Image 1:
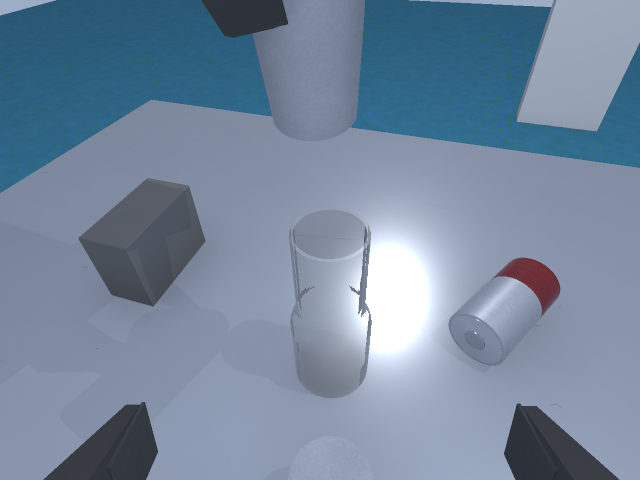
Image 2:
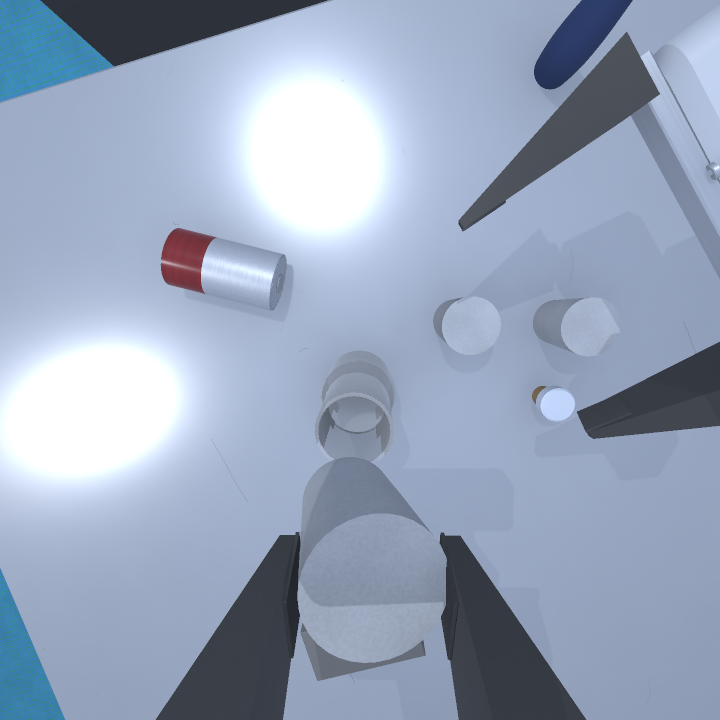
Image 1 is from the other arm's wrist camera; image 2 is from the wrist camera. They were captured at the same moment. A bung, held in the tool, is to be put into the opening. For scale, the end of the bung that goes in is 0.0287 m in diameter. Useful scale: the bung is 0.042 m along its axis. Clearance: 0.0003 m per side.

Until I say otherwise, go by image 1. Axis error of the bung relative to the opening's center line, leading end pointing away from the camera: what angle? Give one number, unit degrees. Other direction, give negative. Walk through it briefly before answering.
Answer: If it were straight, the bung would be seen about 66° from end-on
It's seen about 54° from end-on
Its rear end leans 66 - 54 = 12° toward the camera, so its leading end points away from the camera
Answer: 12
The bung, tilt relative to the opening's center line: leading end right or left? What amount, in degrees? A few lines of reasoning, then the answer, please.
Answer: Leading end at (314, 113)
30 mm back along its center line: (306, 14)
If it were straight, that would be at (311, 6)
The difference has a component of 4.0 px left
At about 3.83 px/mm, that's 4.0 / 3.83 = 1.0 mm
Its rear end leans asin(1.0 / 30) = 2° that way, so its leading end points right
Answer: right, 2 deg
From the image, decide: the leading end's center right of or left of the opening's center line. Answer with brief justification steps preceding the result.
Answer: Leading end at (314, 113), opening at (329, 232)
Gap along the axis ≈ 47.3 mm
Pushed straight in, it lands at (318, 227)
Its miss has a component of 10.9 px left
Scale that way ≈ 2.53 px/mm
Offset = 10.9 / 2.53 = 4.3 mm
Answer: left
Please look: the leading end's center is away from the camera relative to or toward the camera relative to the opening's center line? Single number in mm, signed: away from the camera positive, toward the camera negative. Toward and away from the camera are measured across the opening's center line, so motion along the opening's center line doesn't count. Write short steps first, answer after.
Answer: Image 1: leading end at (314, 113), opening at (329, 232)
Image 2: leading end at (347, 500), opening at (354, 431)
Let g be the gap along the axis, d the offset away from image 1's camera, and s the offset to the right in image 1
s ≈ -4.3 mm
In image 1 it looks 37.8 mm out along the axis: 0.75 g + 0.66 d + 0.01 s = 37.8
In image 2 it looks 0.2 mm across the axis (right is positive): -0.76 d - 0.65 s = 0.2
Solving: g = 47.5 mm, d = 3.4 mm
Answer: 3.4
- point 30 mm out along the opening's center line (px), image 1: (329, 166)
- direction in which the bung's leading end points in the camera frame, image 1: [0.06, 0.59, 0.80]
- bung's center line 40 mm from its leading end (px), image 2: (373, 581)
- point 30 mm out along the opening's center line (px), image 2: (351, 460)
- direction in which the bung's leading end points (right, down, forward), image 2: [-0.16, -0.07, 0.98]
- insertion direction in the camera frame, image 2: [0.02, -0.16, 0.99]
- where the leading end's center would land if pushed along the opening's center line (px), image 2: (353, 444)
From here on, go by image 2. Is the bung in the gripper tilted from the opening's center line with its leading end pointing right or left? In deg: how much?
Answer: left, 10 deg
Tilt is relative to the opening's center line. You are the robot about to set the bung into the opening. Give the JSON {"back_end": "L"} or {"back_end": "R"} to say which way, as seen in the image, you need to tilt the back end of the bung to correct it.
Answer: {"back_end": "L"}
